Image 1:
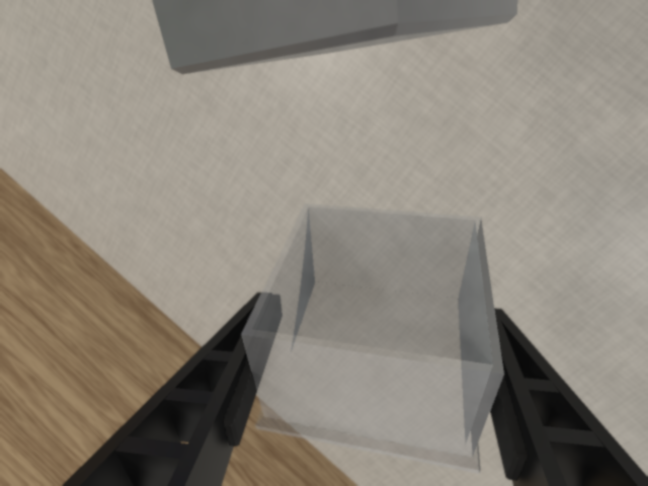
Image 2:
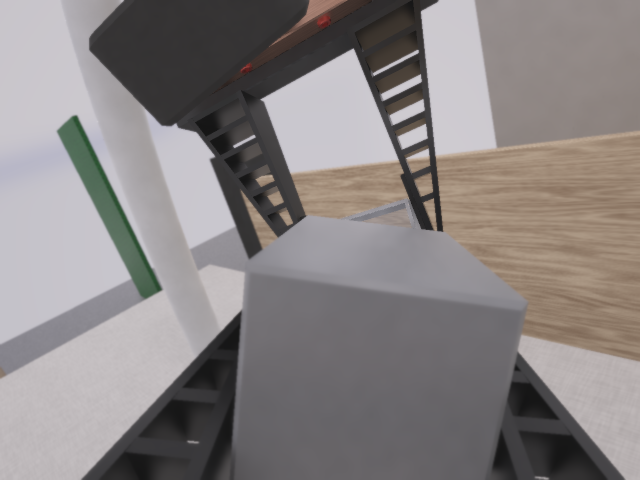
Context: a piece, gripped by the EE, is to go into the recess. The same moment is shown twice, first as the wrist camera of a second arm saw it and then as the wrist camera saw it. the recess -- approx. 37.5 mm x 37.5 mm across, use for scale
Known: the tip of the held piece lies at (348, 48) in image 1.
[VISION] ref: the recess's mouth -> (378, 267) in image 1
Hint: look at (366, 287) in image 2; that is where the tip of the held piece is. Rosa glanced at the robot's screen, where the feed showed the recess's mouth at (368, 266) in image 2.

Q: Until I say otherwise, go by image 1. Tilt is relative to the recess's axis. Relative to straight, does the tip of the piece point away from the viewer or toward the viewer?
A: toward

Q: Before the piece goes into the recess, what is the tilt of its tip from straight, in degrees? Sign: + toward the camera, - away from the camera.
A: +12.5°

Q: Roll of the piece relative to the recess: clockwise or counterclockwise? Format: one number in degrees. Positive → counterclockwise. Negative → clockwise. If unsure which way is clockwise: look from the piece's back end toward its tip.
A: -24.3

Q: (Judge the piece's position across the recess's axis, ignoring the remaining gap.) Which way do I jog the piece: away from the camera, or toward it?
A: toward

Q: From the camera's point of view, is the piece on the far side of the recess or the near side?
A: The far side

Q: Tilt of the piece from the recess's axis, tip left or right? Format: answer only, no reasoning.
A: right

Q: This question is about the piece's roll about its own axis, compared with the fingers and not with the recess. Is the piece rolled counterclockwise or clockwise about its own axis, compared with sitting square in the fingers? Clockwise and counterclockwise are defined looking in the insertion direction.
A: clockwise

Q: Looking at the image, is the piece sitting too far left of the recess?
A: Yes

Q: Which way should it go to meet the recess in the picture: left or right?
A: Right
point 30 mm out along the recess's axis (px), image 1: (385, 111)
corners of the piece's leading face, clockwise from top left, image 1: (182, 74), (394, 36), (508, 22), (327, 53)
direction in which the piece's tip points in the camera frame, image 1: [0.14, 0.90, 0.41]
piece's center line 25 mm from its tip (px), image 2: (365, 322)
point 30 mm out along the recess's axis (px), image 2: (348, 275)
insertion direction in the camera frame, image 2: [0.31, -0.02, 0.95]
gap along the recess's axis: 37.7 mm
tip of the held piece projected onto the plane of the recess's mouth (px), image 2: (387, 273)
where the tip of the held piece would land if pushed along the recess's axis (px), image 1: (351, 251)
